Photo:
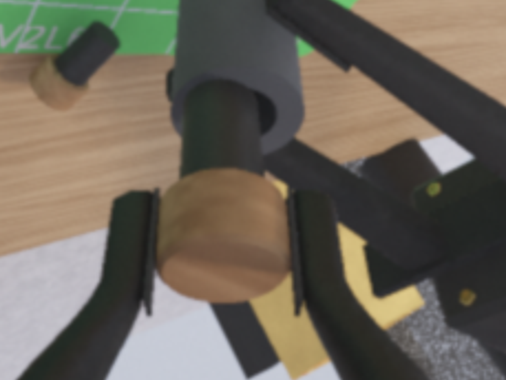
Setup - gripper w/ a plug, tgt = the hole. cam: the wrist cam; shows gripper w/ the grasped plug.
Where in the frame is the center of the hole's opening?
(237, 116)

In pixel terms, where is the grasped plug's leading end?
(220, 105)

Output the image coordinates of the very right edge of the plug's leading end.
(256, 104)

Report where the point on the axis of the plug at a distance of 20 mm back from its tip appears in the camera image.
(221, 182)

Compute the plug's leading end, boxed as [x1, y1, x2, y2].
[183, 78, 256, 130]

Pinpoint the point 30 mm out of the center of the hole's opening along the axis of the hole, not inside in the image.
(239, 237)

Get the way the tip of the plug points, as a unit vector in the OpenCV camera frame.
[-0.02, -0.76, 0.65]

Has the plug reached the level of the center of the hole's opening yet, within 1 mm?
Yes

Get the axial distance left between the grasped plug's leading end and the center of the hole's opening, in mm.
0.3

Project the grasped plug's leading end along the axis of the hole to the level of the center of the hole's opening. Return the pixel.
(220, 104)

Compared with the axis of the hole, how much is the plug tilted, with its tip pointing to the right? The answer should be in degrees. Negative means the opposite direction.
-1

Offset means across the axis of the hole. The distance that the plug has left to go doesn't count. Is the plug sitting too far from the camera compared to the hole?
No

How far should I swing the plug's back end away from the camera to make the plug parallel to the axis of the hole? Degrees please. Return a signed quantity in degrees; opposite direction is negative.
0
